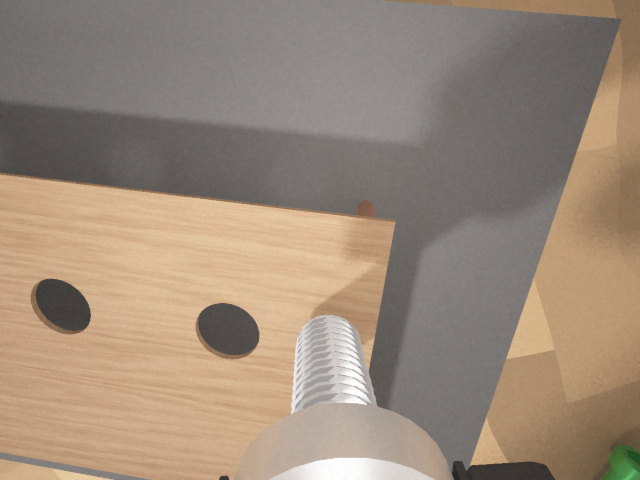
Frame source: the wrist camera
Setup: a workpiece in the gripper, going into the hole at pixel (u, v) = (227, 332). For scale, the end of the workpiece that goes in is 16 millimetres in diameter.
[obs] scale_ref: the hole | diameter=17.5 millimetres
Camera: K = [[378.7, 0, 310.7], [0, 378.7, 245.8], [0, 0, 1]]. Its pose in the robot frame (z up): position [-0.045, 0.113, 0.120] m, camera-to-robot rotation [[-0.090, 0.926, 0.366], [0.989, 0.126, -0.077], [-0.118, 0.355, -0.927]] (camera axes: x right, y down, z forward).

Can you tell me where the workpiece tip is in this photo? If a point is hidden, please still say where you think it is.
(327, 342)
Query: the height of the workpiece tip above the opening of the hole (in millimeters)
4
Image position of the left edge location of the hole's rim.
(196, 321)
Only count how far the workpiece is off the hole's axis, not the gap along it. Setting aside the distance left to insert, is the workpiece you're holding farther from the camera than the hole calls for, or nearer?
Nearer
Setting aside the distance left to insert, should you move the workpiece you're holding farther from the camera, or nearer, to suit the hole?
Farther
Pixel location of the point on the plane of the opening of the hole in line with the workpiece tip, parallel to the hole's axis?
(329, 333)
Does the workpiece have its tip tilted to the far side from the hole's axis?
Yes
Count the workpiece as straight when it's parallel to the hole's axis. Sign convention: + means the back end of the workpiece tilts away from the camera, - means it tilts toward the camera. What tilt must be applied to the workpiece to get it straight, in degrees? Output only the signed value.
+8
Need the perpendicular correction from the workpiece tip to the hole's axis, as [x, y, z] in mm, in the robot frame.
[4.2, -26.8, 0.0]
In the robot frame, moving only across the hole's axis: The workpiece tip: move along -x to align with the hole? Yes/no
No
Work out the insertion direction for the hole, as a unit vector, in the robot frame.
[0.00, 0.00, -1.00]
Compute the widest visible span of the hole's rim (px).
66
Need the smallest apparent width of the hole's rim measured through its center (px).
53
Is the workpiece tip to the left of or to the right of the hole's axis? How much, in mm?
25 mm right
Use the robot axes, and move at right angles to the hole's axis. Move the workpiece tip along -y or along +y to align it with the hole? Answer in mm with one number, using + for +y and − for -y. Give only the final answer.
-27
